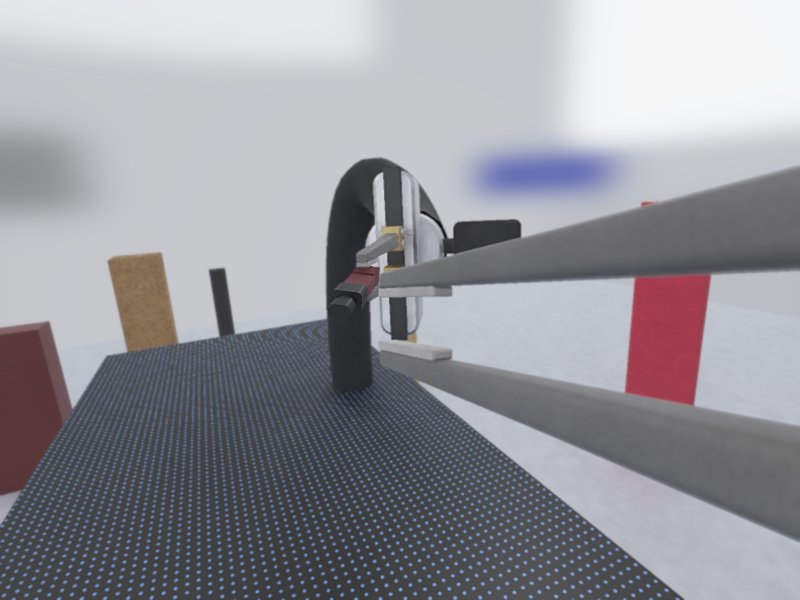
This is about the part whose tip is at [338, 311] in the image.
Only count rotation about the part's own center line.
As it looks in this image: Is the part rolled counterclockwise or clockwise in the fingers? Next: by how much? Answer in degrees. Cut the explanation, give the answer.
8.8° clockwise
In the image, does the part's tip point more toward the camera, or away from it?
toward
